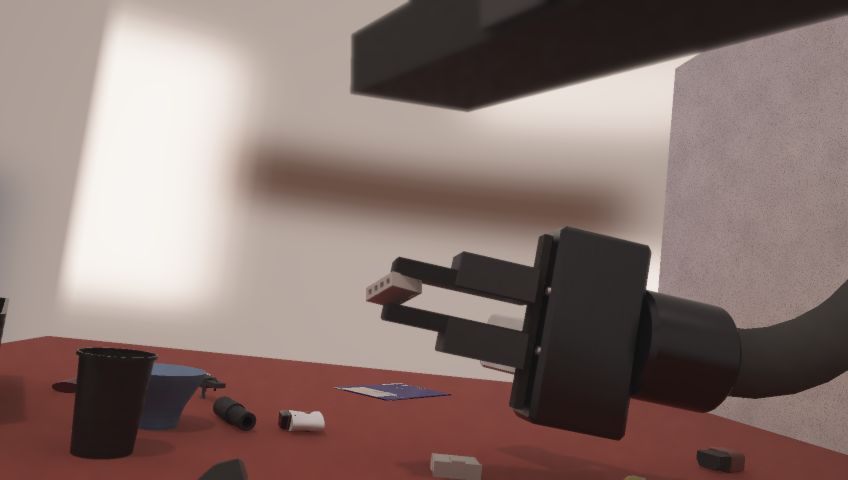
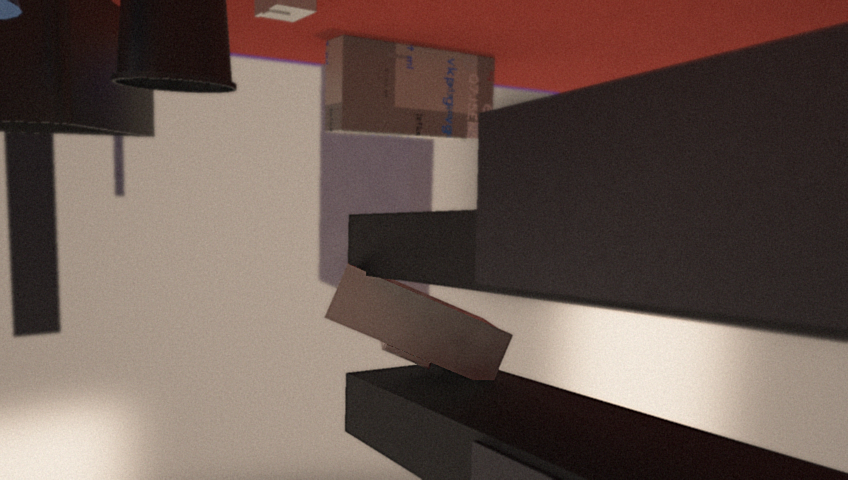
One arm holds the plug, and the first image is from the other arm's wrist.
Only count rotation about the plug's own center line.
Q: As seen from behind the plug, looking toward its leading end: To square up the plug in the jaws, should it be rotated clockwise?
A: no

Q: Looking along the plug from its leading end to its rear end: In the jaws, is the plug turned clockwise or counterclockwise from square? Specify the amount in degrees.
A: counterclockwise, 23°

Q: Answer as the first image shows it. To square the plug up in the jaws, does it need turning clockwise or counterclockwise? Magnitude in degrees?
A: clockwise, 23°

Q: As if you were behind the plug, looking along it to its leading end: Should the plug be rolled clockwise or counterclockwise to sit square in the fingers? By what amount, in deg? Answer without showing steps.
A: counterclockwise, 23°
